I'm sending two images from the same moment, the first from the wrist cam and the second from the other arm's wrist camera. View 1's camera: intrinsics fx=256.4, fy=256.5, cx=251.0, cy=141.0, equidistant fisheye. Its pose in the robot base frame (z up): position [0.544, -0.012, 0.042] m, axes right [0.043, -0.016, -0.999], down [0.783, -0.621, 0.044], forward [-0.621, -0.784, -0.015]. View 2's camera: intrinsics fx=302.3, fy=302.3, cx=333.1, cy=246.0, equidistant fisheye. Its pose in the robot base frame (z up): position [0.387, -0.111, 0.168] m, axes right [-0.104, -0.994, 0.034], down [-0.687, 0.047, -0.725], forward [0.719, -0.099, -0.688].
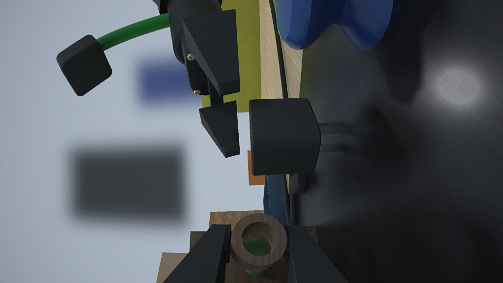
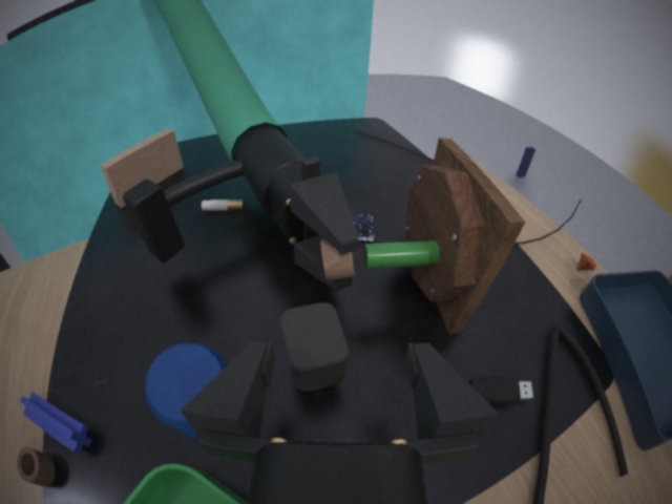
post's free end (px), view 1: (254, 249)
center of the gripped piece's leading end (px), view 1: (254, 247)
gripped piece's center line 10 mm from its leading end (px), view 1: (257, 242)
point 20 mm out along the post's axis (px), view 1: (254, 239)
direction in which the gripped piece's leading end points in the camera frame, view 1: [-0.12, 0.62, 0.77]
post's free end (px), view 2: (365, 256)
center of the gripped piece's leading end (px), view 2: (350, 255)
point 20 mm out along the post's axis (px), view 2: (331, 258)
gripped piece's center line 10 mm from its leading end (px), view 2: (334, 258)
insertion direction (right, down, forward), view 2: [0.99, -0.05, 0.10]
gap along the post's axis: 8.4 mm
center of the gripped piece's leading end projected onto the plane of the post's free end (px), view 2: (364, 255)
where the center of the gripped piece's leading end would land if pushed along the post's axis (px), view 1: (254, 251)

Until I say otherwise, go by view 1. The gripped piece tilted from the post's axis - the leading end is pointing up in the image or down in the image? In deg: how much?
0 deg

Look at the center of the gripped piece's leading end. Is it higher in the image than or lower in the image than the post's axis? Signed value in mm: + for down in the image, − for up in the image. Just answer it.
1.3

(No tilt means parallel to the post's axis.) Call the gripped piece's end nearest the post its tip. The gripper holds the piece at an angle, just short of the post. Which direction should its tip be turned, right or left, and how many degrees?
Right, 8 degrees

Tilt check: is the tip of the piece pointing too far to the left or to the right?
left

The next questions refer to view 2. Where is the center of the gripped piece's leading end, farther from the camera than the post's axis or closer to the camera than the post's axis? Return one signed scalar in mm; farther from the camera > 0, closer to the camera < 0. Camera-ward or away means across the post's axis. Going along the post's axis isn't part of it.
0.9

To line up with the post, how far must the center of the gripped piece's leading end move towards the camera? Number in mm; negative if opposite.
0.9
